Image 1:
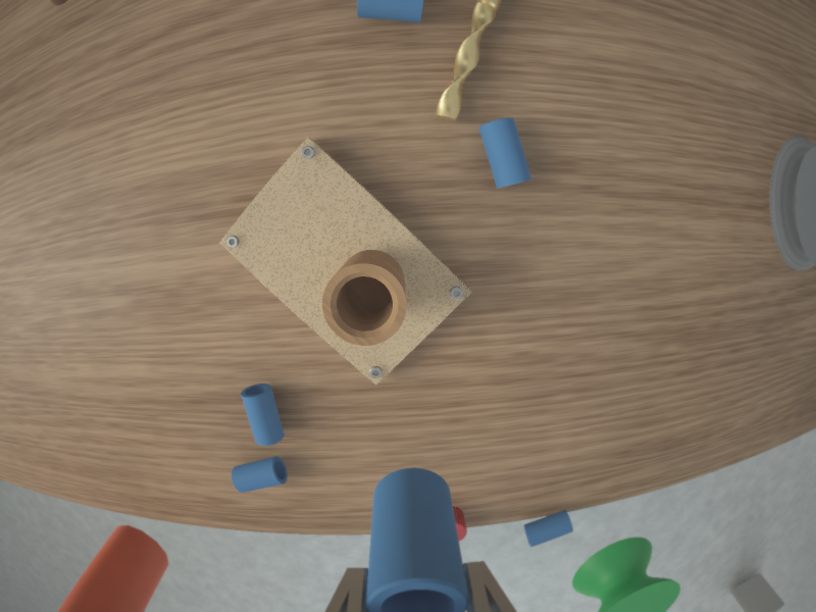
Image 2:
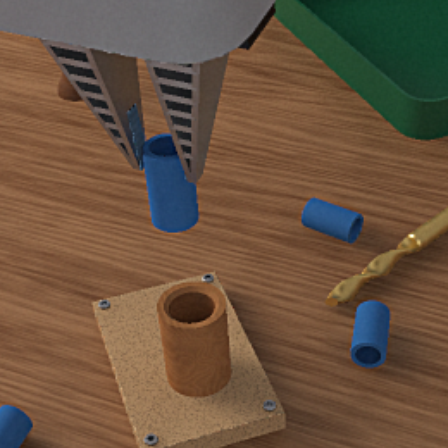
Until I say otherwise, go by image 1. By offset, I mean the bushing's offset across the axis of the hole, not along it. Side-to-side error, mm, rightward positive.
17.9 mm

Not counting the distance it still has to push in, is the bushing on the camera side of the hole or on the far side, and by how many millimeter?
On the far side, 25.2 mm.

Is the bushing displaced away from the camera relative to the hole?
Yes
